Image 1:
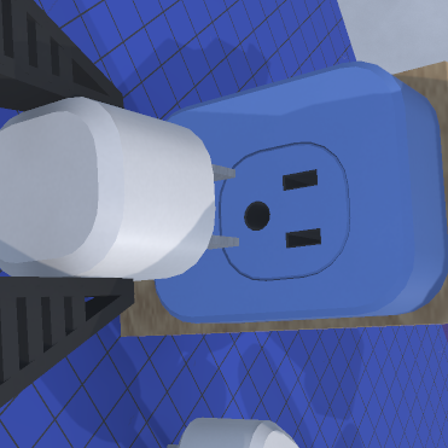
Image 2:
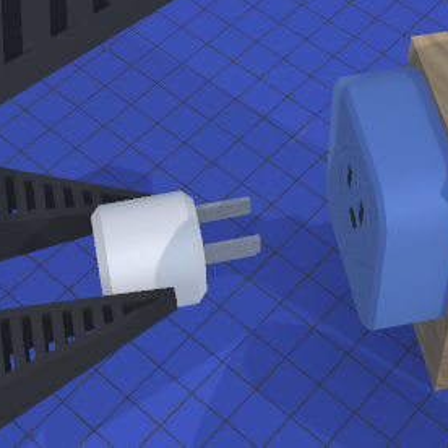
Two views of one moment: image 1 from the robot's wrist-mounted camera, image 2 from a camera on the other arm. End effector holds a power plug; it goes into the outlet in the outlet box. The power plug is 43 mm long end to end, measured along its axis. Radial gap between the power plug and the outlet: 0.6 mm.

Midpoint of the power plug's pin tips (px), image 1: (201, 213)
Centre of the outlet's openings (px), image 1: (280, 212)
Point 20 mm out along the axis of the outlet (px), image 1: (231, 201)
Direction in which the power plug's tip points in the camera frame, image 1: [0.64, 0.02, 0.77]
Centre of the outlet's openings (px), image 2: (354, 205)
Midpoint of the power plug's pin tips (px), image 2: (255, 234)
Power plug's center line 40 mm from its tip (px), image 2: (109, 261)
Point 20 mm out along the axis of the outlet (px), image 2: (284, 217)
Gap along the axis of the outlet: 28.7 mm
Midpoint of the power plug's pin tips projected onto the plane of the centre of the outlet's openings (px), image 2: (356, 217)
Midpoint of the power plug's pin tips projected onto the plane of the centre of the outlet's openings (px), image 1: (275, 227)

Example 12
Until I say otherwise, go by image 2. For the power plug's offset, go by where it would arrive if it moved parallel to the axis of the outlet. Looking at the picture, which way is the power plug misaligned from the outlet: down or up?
Down

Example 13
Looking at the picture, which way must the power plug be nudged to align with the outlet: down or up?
Up

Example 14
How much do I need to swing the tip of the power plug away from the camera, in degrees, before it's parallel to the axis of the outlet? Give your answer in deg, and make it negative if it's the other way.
-1

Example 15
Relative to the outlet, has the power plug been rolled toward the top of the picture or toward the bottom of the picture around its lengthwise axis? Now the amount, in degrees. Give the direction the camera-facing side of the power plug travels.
Down, 1 deg

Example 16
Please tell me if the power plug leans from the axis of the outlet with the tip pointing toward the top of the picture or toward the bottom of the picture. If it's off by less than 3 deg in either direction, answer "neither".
neither

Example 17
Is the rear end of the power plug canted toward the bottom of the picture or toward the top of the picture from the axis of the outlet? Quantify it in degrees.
Down, 1 deg

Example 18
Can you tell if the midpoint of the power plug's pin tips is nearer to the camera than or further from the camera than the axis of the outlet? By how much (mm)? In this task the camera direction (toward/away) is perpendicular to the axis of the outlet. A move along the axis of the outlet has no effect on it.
Nearer, 0.6 mm

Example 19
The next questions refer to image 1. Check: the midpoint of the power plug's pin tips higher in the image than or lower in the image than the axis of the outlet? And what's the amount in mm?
Lower, 3.4 mm
